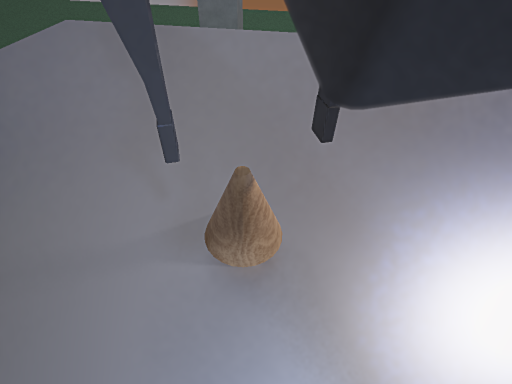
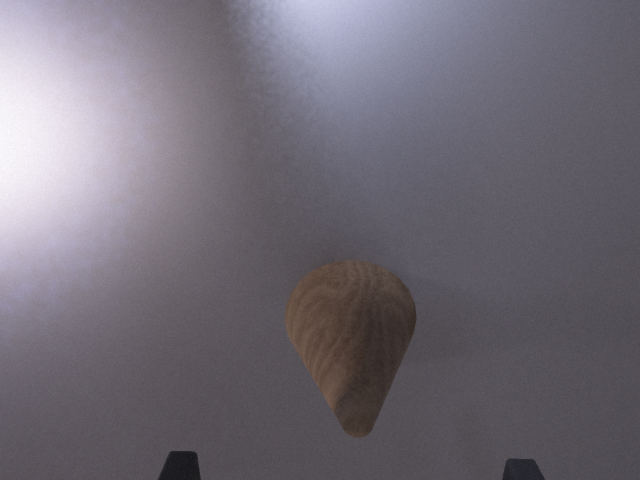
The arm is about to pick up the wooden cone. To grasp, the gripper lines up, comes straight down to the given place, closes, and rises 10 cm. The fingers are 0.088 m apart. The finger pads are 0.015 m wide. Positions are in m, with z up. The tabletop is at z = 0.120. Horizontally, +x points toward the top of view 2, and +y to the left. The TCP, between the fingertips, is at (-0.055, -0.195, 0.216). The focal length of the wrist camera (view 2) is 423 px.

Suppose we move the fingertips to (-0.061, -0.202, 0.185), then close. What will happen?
It's held firmly, and lifts cleanly.

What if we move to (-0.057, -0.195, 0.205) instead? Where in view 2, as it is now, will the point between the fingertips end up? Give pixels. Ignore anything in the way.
(348, 449)
